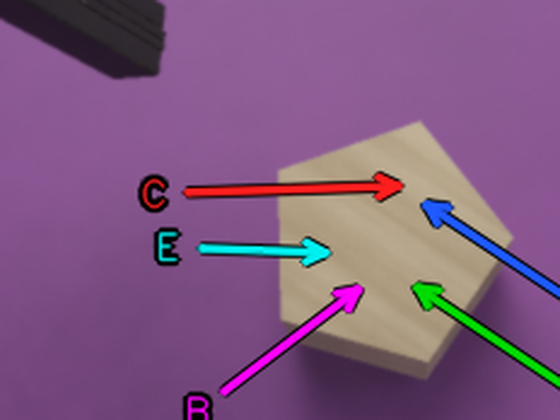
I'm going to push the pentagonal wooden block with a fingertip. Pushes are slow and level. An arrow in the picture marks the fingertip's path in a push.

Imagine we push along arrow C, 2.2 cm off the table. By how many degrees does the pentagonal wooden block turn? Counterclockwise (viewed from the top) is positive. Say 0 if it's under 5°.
-38
